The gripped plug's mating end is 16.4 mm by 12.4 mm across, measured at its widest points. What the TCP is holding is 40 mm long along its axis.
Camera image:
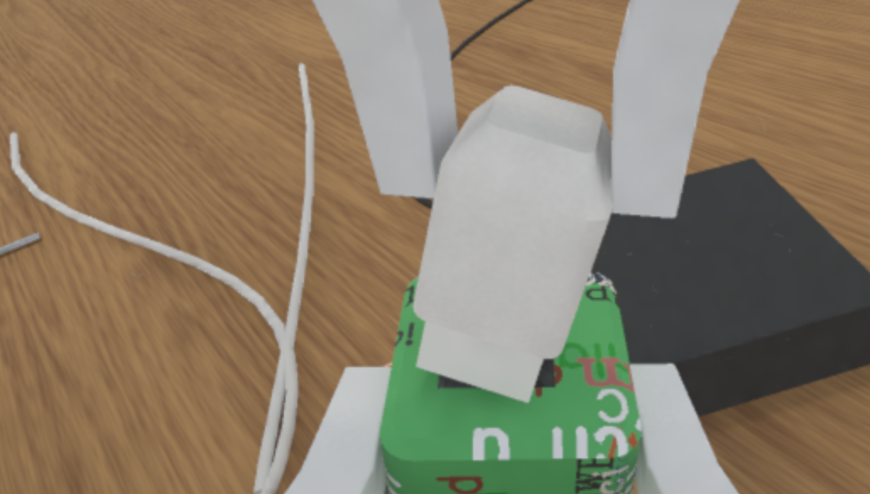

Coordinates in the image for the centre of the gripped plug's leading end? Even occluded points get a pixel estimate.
(482, 353)
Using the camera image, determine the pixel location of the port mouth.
(497, 352)
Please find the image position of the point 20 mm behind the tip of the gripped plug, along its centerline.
(511, 248)
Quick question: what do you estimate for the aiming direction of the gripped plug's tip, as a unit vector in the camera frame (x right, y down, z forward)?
[-0.22, 0.85, 0.49]
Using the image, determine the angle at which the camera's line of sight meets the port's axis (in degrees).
42°
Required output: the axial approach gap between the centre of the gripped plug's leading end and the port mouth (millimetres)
1.8 mm
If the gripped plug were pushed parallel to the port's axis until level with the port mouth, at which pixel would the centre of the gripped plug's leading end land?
(482, 361)
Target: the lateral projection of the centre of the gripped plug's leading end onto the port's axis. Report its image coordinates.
(497, 343)
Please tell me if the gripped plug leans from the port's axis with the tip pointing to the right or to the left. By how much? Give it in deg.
Left, 12°
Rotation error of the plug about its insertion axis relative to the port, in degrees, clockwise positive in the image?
+13
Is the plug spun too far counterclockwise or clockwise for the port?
Clockwise
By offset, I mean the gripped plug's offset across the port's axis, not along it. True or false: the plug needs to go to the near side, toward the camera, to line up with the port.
False
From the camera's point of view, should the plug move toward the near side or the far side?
Toward the far side.
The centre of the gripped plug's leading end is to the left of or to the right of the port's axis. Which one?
Left
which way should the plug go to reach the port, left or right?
right
